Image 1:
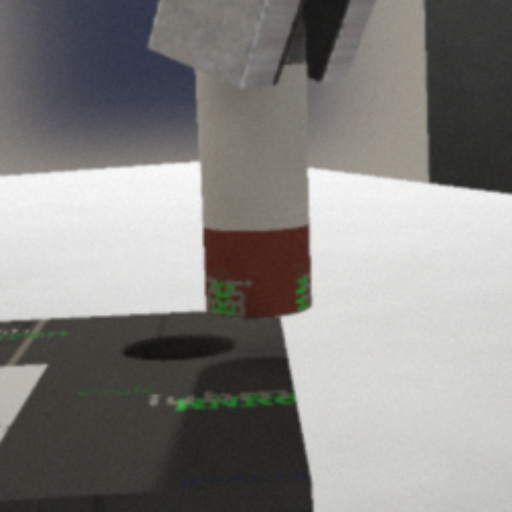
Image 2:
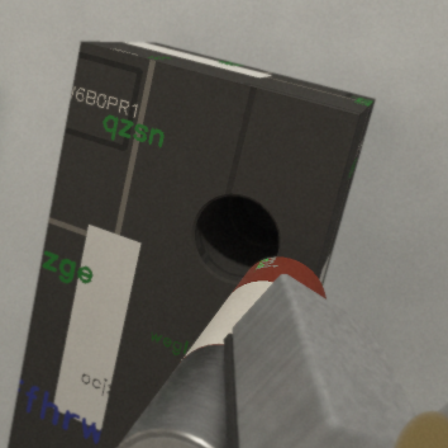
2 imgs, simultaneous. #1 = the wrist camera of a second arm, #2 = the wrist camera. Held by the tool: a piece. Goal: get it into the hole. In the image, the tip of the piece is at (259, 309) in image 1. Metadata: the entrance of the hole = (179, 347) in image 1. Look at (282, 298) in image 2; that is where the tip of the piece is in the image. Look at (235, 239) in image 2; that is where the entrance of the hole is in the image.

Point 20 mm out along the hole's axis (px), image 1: (170, 202)
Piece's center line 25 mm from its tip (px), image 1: (252, 121)
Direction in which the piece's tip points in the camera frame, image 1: [0.02, 0.98, 0.18]
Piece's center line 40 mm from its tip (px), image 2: (207, 441)
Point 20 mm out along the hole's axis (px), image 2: (197, 277)
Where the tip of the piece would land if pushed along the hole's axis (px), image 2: (289, 286)
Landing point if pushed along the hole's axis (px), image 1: (261, 350)
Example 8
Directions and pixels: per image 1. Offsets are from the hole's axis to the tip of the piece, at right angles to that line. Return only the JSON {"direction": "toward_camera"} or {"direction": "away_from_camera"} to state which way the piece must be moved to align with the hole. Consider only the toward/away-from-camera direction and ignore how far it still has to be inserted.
{"direction": "away_from_camera"}
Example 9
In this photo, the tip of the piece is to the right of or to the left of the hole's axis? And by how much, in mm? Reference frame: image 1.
Right, 11 mm
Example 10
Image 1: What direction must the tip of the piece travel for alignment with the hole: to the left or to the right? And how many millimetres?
Left, 11 mm
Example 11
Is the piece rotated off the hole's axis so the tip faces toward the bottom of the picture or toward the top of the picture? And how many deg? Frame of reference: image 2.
Up, 1°
